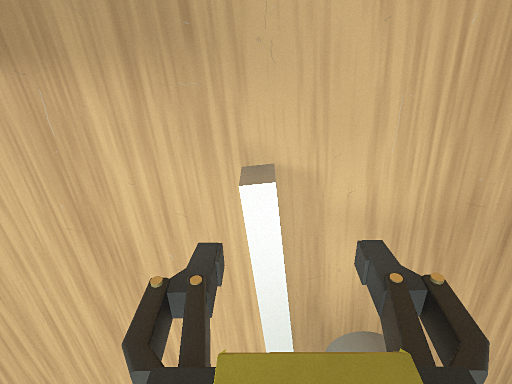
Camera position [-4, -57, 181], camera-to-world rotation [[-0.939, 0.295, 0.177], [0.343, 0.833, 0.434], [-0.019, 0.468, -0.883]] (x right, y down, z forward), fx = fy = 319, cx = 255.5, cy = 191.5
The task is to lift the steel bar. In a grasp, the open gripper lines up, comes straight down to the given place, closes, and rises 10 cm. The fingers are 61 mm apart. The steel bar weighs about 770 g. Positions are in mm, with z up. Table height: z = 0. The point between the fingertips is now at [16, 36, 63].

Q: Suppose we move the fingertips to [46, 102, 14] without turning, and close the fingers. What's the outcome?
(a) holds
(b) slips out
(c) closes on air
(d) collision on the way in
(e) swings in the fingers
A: a
